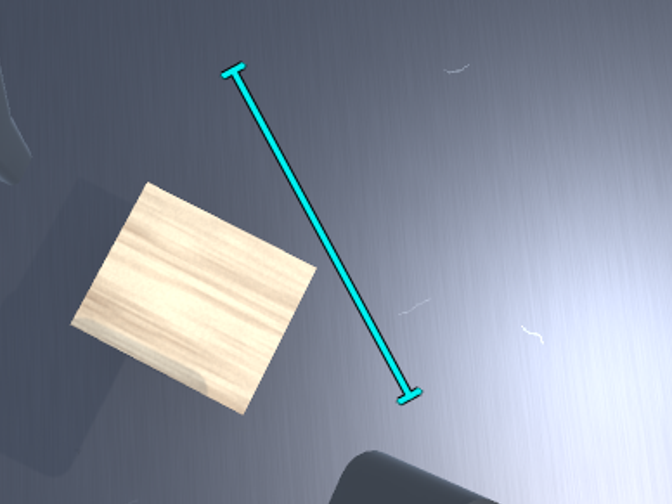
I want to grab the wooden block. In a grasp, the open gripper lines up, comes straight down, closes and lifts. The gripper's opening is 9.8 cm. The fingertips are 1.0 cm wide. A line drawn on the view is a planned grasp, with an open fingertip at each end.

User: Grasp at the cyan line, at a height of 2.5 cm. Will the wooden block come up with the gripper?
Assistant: No.
